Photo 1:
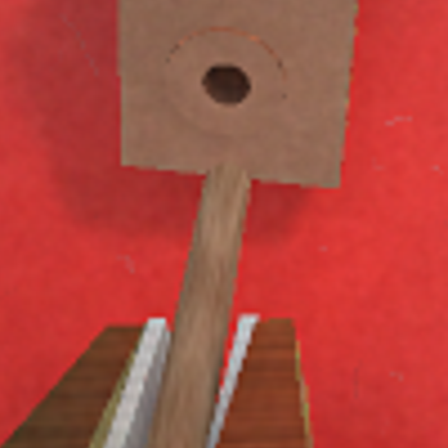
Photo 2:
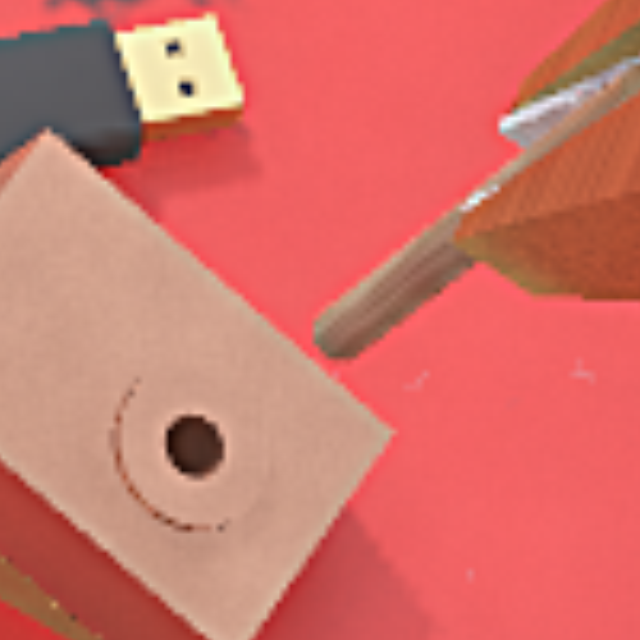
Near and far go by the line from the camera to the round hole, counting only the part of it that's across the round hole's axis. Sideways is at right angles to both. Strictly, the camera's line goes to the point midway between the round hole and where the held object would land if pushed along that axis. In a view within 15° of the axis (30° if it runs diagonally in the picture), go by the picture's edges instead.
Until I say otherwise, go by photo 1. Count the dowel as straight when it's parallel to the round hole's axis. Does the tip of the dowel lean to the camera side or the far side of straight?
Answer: It leans to the far side, by 4°.
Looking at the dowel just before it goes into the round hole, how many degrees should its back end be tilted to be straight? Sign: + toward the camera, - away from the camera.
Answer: -4°
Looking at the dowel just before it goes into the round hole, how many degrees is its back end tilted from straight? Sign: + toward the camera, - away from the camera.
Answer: +4°
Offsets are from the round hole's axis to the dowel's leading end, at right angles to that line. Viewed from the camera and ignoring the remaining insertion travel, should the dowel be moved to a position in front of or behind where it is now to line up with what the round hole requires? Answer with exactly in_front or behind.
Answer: behind
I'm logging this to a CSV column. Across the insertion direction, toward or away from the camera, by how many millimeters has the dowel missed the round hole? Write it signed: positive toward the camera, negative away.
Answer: 1.8
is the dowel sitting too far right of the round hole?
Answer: yes
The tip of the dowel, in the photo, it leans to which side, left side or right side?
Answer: left
